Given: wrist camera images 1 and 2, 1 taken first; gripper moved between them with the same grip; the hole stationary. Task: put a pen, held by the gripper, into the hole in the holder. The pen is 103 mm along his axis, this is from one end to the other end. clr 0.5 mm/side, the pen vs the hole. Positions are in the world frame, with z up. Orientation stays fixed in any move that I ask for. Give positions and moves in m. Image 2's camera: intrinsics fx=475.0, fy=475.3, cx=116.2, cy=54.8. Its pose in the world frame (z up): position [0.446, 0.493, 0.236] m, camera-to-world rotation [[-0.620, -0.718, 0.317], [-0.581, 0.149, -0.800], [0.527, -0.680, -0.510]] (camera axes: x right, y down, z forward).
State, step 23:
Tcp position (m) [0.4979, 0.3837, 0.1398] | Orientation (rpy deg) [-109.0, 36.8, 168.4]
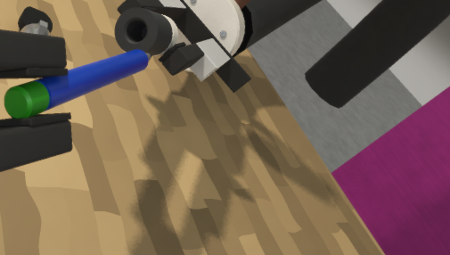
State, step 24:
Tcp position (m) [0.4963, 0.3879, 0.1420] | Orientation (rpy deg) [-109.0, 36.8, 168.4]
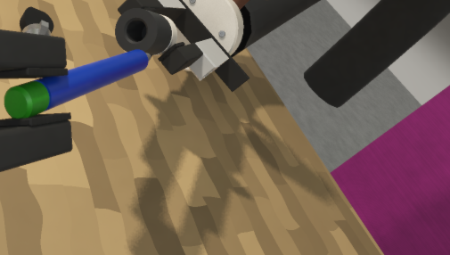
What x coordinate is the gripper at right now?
0.4963

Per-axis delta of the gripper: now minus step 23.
[-0.0016, 0.0042, 0.0022]

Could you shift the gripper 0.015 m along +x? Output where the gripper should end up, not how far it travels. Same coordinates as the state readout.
[0.5113, 0.3879, 0.1420]
